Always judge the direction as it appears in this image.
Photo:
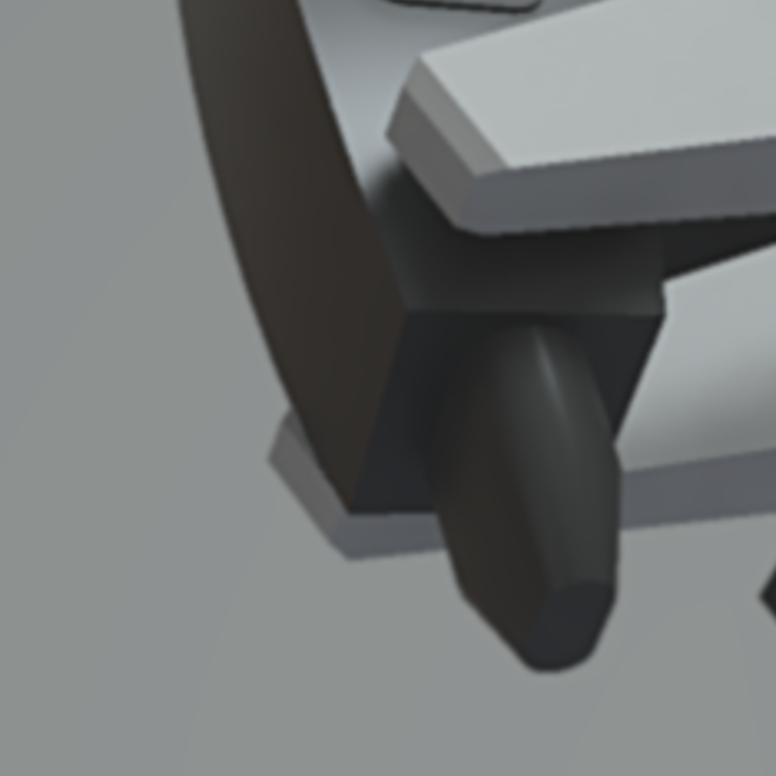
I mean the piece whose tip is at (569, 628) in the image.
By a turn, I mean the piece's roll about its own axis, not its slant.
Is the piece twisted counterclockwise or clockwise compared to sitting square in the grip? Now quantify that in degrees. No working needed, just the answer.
Counterclockwise, 6.1°
